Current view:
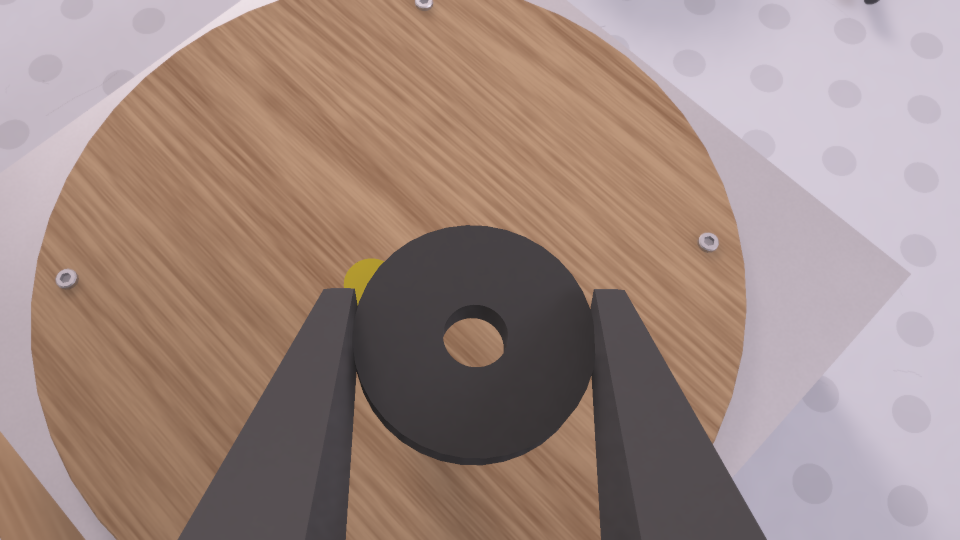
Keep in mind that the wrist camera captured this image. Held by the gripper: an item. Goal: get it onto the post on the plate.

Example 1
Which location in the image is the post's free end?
(370, 282)

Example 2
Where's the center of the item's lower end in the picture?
(472, 347)

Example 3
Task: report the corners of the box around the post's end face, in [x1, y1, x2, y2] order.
[343, 258, 396, 307]

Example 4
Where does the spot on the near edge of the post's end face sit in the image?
(374, 307)

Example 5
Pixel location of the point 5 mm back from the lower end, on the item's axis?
(475, 337)

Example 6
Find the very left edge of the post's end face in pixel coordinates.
(343, 287)

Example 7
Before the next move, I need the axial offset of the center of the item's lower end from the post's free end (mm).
5.8

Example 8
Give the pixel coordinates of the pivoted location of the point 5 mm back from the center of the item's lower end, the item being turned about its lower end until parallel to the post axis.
(472, 338)

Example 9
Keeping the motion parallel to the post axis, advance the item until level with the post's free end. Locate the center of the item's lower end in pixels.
(472, 358)

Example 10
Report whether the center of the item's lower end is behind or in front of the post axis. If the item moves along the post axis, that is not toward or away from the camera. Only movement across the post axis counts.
In front

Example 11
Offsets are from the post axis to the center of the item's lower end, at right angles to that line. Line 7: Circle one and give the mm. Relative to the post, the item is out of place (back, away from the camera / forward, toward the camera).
Forward, toward the camera, 15.9 mm

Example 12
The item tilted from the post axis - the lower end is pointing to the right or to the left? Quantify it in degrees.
4.3 degrees left

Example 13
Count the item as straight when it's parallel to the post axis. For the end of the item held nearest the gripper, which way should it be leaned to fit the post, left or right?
left
